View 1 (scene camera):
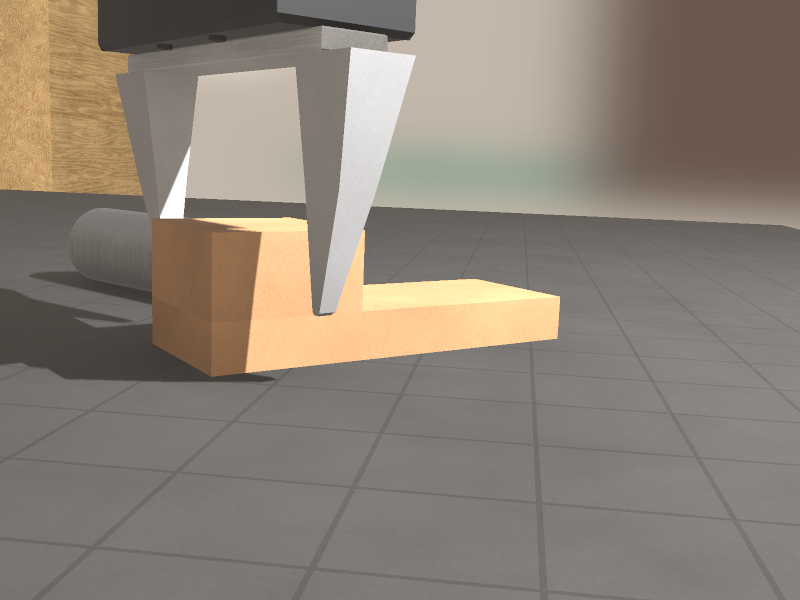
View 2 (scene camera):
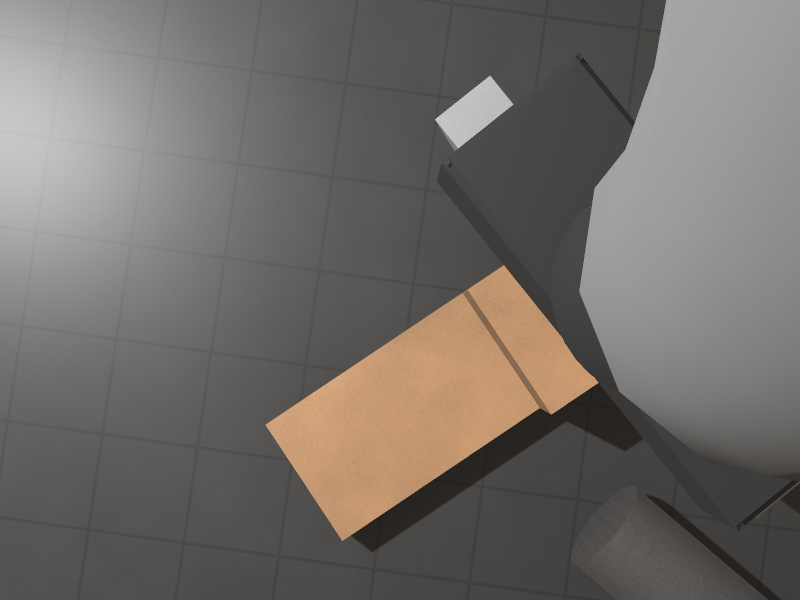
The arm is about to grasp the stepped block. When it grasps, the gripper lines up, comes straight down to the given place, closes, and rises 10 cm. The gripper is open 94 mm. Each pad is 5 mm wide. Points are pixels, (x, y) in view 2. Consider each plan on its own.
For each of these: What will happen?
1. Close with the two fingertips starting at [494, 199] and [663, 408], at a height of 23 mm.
It's held firmly, and lifts cleanly.
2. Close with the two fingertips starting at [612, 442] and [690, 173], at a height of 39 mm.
It slips out as the fingers close.
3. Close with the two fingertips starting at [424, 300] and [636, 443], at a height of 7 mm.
It's held firmly, and lifts cleanly.
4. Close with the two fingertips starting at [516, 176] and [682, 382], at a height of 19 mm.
It's held firmly, and lifts cleanly.
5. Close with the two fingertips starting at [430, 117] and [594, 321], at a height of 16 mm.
A finger hits the stepped block on the way in.
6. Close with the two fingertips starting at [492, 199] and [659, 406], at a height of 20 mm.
It's held firmly, and lifts cleanly.
